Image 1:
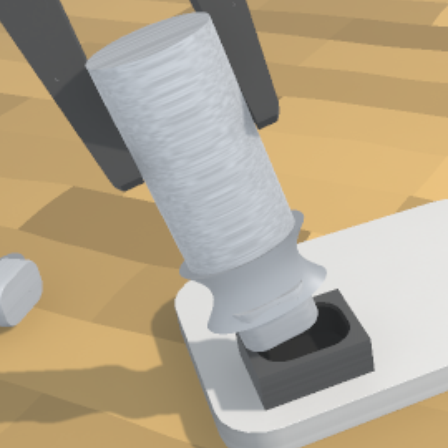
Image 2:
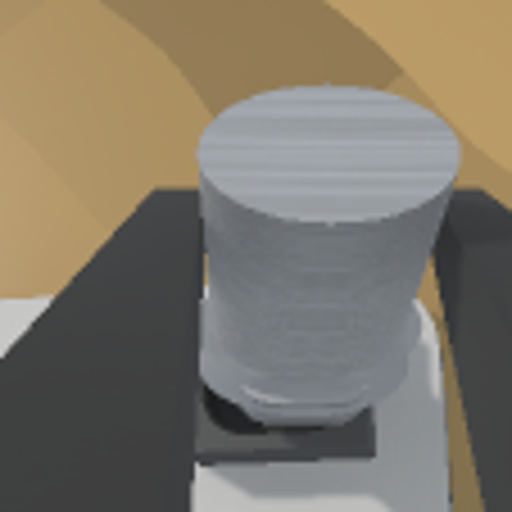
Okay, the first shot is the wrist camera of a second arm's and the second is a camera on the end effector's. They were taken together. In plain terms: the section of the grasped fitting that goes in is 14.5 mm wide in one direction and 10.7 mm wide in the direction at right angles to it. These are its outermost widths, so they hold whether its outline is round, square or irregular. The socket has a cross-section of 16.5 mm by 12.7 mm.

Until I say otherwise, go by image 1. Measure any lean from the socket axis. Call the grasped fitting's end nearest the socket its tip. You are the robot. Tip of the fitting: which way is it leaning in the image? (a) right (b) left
a
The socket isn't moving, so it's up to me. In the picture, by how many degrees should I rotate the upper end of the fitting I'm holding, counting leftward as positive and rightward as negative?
-11°
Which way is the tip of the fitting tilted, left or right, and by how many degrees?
Right, 11 degrees
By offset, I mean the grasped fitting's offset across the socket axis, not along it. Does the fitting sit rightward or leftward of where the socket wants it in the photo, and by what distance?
Leftward, 3.6 mm
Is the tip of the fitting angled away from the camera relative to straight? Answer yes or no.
yes
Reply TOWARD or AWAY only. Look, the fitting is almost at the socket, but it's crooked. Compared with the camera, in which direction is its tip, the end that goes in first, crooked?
AWAY
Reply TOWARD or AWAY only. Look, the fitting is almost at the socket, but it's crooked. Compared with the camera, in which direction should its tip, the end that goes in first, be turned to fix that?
TOWARD
